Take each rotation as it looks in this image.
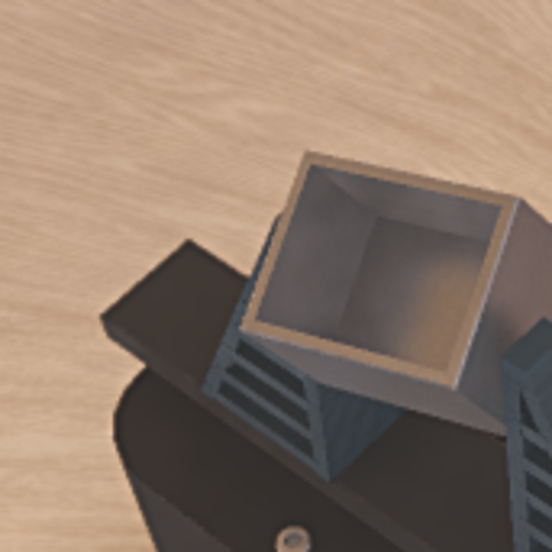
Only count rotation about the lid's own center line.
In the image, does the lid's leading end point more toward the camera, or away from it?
Toward

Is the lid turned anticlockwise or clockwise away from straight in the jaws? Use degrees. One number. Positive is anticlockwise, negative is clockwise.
+16

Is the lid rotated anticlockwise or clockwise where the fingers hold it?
Anticlockwise
